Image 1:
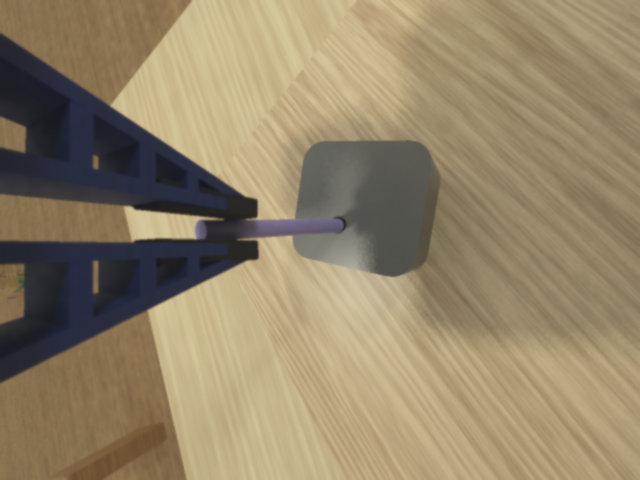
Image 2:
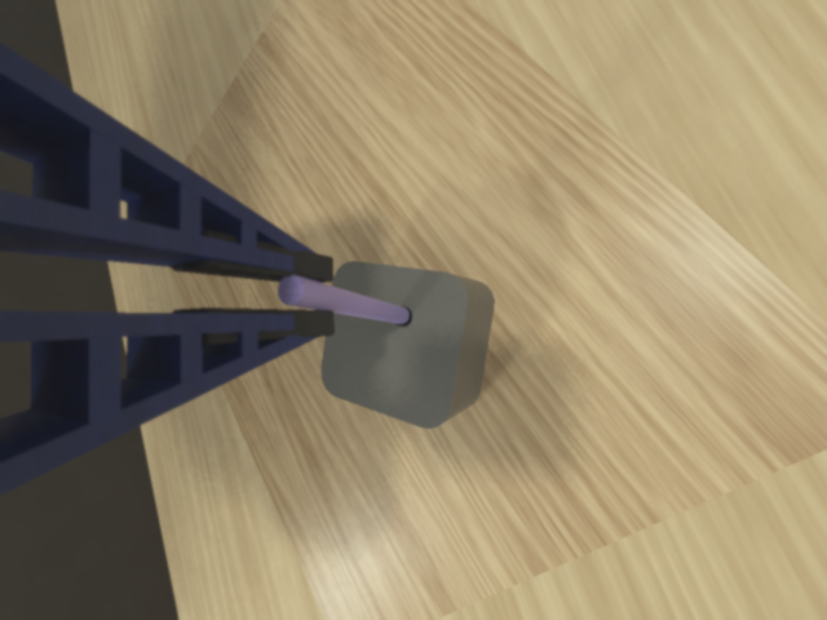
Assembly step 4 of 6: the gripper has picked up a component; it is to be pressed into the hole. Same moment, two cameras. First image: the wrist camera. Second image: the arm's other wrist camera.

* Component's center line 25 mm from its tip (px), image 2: (374, 309)

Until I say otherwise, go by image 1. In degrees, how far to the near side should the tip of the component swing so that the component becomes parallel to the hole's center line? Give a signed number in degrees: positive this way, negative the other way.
-10

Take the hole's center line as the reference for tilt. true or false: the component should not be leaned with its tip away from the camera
false
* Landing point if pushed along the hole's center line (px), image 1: (338, 225)
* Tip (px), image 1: (337, 225)
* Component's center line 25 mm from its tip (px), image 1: (301, 227)
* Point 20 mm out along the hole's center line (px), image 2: (373, 316)

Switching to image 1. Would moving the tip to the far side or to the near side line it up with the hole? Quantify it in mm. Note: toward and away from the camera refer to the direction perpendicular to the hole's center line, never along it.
0.4 mm to the far side
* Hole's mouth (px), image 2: (402, 316)
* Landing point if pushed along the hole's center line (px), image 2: (402, 315)
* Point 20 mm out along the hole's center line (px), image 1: (317, 221)
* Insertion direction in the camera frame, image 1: [0.48, 0.02, 0.88]
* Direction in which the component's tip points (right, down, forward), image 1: [0.63, -0.06, 0.77]
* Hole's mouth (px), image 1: (338, 224)
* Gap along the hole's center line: 0.8 mm
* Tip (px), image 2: (401, 315)
